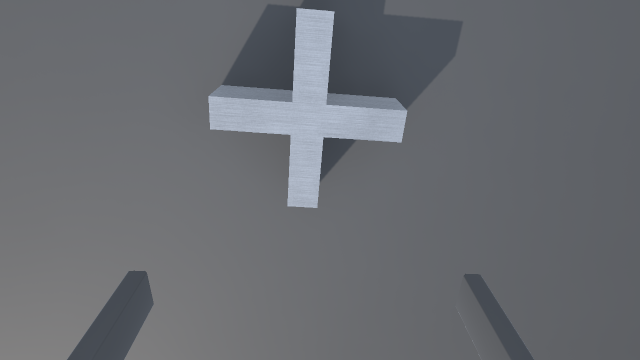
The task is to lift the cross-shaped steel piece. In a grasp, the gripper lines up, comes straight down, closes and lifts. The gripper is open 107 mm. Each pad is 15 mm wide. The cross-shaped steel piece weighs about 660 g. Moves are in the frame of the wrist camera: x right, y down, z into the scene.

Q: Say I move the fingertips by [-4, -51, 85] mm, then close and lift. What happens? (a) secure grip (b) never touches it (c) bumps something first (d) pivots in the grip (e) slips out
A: a
